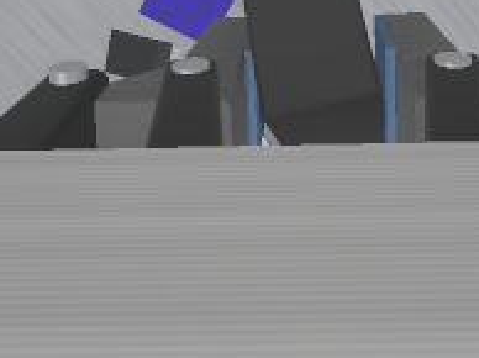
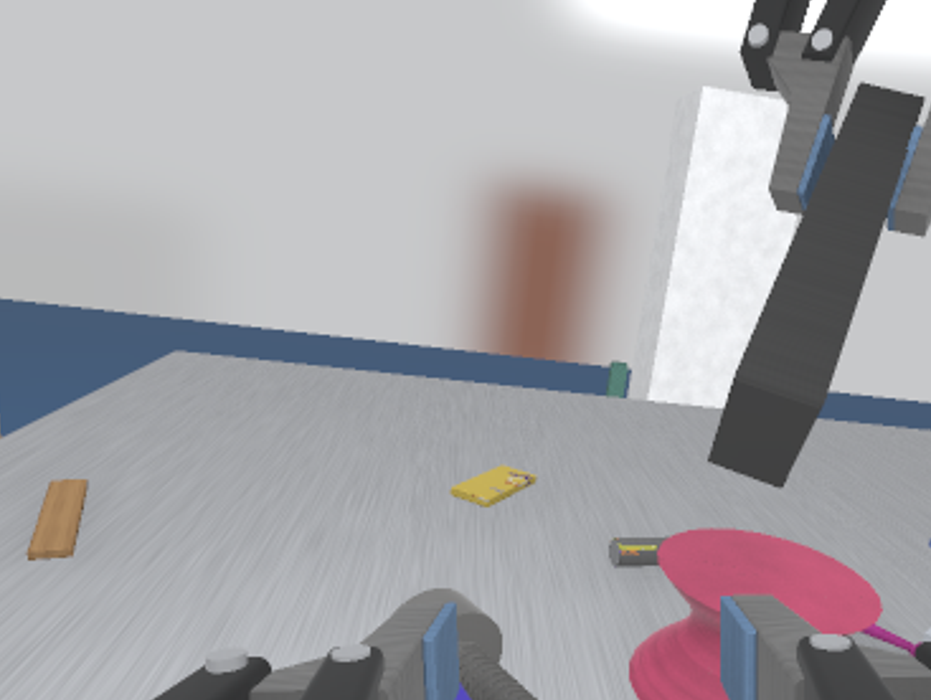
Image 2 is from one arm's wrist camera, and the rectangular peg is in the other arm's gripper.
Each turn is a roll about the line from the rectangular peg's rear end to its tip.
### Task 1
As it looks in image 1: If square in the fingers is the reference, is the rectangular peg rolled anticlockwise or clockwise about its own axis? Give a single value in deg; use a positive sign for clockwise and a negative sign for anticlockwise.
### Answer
-10
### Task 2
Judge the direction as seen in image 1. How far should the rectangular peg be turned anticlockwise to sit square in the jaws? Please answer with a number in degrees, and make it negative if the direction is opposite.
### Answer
-10
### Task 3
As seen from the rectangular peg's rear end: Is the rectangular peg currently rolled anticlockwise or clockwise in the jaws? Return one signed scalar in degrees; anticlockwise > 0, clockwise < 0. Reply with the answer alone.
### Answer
10
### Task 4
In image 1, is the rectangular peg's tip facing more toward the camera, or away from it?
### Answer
Away
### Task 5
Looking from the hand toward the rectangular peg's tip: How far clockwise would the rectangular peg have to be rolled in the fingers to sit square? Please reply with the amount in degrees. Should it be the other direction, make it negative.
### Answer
10
